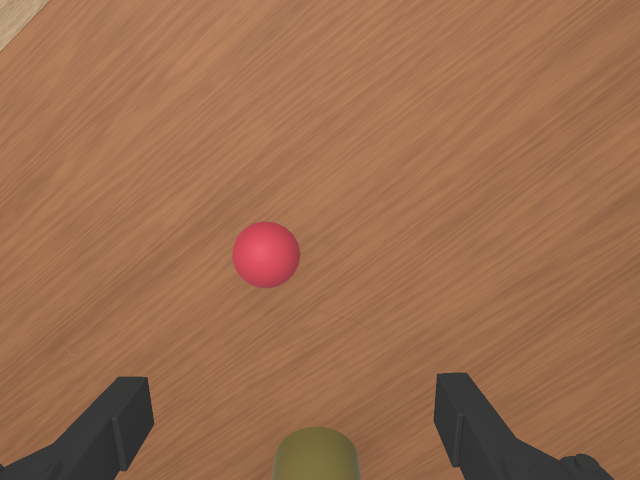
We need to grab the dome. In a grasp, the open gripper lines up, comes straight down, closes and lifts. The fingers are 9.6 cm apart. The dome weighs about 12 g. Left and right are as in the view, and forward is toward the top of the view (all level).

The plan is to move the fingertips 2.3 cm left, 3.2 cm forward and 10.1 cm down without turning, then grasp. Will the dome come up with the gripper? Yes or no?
No

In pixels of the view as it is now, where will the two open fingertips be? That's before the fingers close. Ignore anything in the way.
(181, 236) and (346, 234)

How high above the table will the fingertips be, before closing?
1.3 cm
